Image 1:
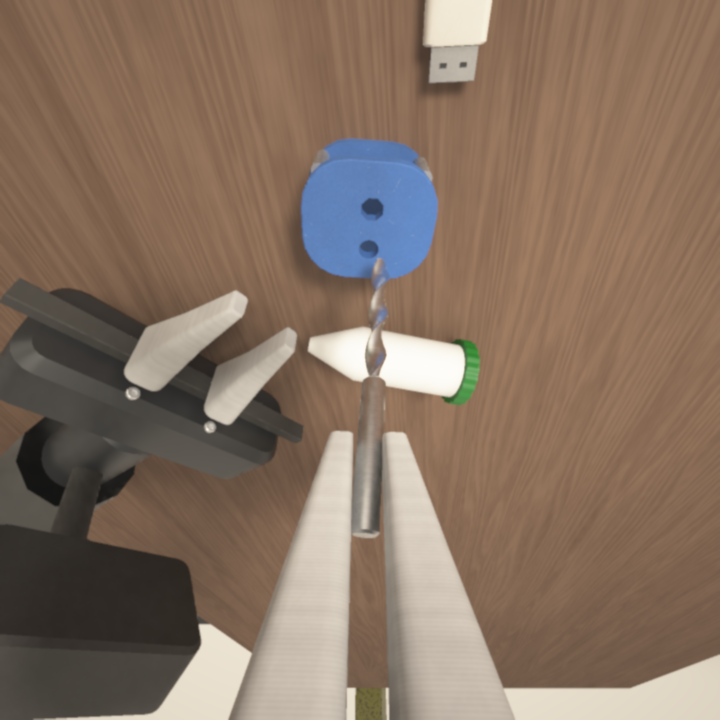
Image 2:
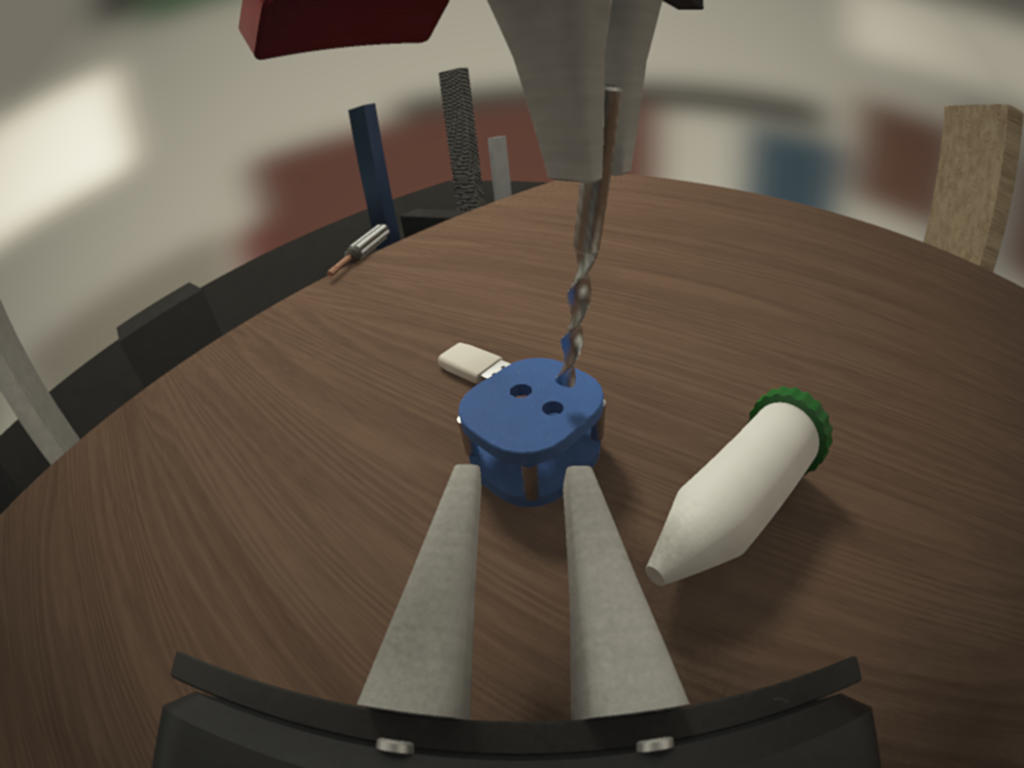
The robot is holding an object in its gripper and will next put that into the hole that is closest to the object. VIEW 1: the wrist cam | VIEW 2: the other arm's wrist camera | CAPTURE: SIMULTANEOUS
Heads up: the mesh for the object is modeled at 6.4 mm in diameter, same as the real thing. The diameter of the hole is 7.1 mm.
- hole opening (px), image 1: (368, 249)
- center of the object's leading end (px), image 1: (381, 264)
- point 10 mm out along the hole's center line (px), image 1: (369, 263)
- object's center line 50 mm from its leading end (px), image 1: (373, 389)
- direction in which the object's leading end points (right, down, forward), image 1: [0.08, -0.81, 0.58]
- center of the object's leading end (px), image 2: (564, 383)
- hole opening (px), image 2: (552, 408)
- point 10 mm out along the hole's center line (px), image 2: (551, 383)
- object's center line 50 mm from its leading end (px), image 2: (587, 239)
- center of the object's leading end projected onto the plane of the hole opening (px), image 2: (565, 402)
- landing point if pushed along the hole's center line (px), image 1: (380, 253)
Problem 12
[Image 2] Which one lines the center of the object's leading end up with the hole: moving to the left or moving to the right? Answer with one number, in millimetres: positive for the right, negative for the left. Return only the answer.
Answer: -4
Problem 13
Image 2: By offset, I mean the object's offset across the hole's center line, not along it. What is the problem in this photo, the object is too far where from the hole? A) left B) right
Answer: B
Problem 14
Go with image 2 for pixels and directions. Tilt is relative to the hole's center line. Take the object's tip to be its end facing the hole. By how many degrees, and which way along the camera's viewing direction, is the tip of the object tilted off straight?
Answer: 10° away from the camera
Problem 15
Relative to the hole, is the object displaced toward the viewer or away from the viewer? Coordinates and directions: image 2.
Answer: Away from the viewer
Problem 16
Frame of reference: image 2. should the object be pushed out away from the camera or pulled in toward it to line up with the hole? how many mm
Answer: pulled in toward the camera, 2 mm
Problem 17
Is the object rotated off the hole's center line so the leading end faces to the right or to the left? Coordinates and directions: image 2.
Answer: left
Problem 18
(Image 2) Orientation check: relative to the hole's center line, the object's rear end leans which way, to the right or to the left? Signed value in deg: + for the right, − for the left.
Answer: 7
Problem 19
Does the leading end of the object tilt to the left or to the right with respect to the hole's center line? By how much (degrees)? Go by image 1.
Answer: right, 5°
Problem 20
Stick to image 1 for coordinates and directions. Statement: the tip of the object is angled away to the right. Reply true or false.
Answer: true
